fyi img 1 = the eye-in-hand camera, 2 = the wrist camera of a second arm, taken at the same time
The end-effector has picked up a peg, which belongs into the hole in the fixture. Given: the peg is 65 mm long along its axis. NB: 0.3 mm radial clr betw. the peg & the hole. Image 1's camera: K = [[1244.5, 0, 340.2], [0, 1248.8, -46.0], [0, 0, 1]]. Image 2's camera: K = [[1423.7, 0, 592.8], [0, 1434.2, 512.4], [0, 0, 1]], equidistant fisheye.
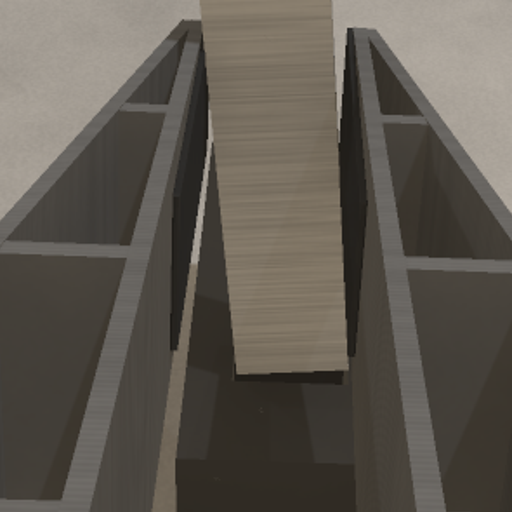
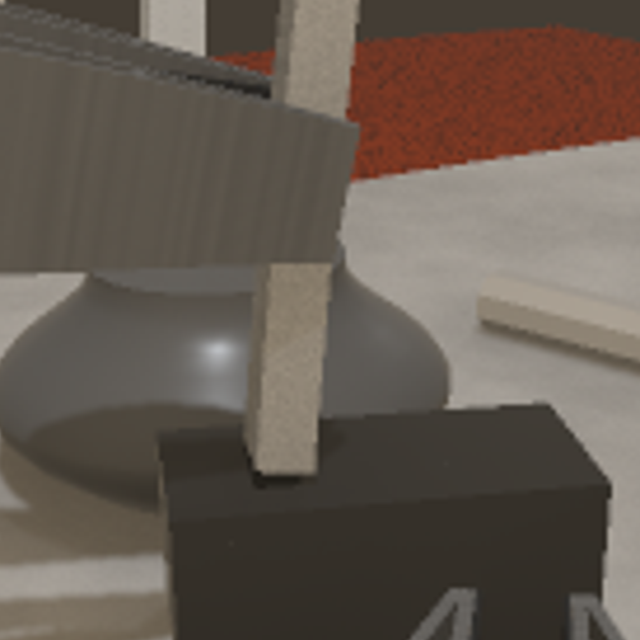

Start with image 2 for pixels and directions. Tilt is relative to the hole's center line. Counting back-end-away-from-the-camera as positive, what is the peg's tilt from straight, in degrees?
6.7 degrees
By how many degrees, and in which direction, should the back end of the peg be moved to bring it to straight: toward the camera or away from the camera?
6.7°, toward the camera
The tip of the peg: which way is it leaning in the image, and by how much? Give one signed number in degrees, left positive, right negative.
4.9°
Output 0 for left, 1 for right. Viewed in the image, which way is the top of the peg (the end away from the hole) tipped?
1
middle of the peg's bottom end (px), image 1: (293, 350)
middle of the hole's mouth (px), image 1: (291, 357)
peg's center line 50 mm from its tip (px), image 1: (269, 26)
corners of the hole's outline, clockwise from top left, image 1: (235, 330), (347, 334), (348, 384), (231, 380)
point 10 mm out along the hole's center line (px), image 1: (294, 305)
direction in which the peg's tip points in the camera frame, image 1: [0.04, 0.90, 0.43]
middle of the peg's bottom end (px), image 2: (278, 454)
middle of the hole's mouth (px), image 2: (278, 462)
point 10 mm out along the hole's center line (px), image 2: (276, 395)
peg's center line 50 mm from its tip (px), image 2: (308, 87)
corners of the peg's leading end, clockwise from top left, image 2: (243, 437), (297, 438), (314, 472), (256, 471)
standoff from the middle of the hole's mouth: 1.3 mm
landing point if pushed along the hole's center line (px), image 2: (278, 463)
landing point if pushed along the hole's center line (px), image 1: (292, 357)
